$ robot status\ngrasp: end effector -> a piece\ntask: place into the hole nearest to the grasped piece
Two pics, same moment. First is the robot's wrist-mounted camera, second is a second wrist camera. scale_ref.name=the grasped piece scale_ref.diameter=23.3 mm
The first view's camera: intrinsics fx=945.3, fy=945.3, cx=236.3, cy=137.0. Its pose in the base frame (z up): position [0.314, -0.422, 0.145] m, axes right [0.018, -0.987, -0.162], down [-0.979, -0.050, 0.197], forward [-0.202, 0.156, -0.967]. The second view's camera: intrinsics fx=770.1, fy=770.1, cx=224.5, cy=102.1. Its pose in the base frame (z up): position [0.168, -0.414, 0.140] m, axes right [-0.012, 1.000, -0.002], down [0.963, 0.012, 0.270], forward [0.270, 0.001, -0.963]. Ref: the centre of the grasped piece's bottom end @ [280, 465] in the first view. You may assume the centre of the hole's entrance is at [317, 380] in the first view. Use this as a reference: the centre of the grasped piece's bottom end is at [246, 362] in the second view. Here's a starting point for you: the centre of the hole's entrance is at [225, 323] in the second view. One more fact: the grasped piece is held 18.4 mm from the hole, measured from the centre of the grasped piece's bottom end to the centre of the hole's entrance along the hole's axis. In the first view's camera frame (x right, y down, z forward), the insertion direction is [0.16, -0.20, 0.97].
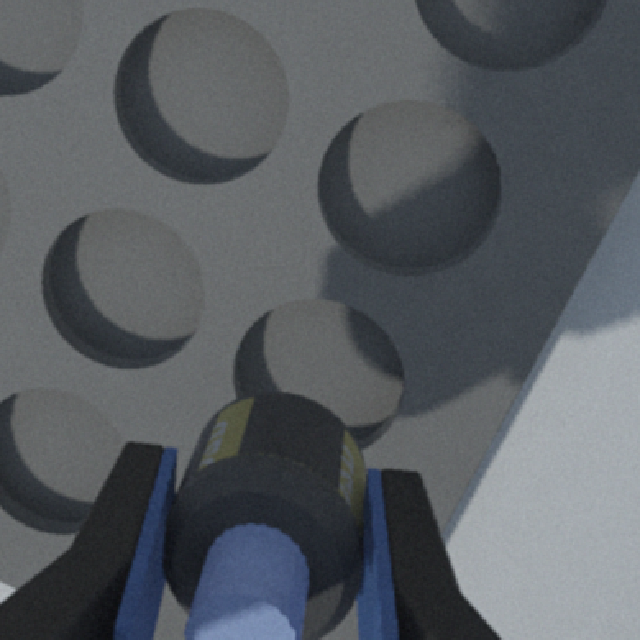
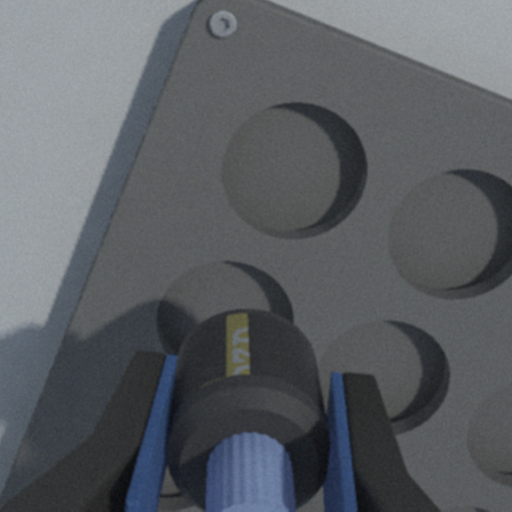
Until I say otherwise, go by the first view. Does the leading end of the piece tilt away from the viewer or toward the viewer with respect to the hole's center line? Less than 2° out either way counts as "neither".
neither

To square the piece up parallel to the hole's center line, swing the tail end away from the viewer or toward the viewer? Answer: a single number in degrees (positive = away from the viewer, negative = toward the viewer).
1

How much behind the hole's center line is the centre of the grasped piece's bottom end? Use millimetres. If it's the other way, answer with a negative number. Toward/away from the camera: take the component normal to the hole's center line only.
4.4

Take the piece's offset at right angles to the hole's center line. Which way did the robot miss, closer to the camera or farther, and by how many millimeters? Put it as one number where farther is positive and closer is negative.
+4.4 mm

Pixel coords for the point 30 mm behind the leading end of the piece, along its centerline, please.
[248, 610]

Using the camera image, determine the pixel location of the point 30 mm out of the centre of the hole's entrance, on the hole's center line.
[298, 489]

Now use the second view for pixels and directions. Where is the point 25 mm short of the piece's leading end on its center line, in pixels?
[249, 476]

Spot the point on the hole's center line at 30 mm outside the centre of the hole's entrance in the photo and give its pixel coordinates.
[225, 430]

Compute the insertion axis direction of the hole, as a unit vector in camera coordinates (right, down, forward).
[0.00, -0.27, 0.96]

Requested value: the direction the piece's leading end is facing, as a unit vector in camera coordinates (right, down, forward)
[0.01, -0.29, 0.96]

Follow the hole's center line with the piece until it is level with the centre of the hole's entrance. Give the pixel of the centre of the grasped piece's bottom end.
[243, 305]

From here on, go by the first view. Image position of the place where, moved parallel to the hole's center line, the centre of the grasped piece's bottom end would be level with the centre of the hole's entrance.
[294, 401]

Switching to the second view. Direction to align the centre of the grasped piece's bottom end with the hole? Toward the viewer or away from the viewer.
away

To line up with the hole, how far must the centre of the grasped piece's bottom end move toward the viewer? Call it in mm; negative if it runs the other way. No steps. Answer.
-3.8

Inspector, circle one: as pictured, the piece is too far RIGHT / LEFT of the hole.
Right

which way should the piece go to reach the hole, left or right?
left
